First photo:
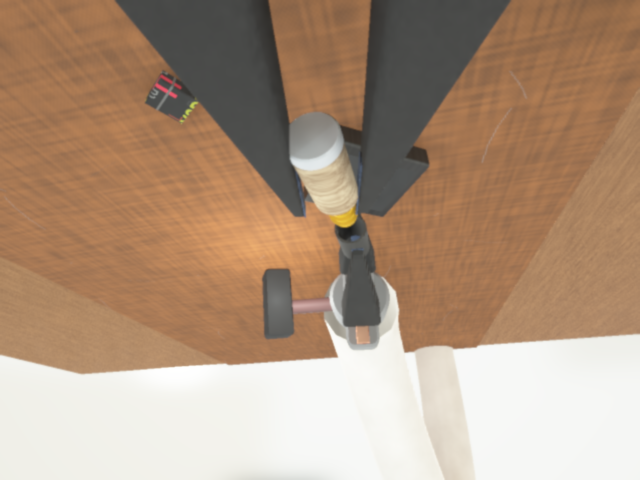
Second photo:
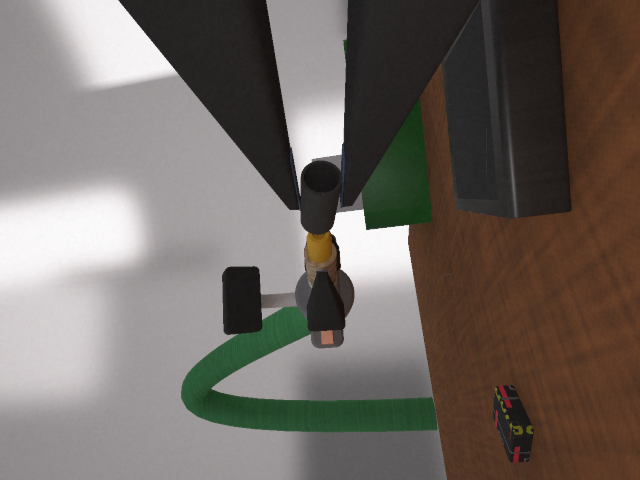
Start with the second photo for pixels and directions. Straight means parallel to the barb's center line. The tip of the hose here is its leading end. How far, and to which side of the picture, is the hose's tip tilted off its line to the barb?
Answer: 5° to the left
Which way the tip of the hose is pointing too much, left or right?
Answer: It points too much to the left.
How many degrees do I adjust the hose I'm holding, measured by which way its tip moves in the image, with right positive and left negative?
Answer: 5°
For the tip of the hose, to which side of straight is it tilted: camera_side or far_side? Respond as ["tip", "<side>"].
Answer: ["tip", "far_side"]
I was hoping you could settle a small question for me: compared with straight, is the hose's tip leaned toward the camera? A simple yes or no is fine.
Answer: No
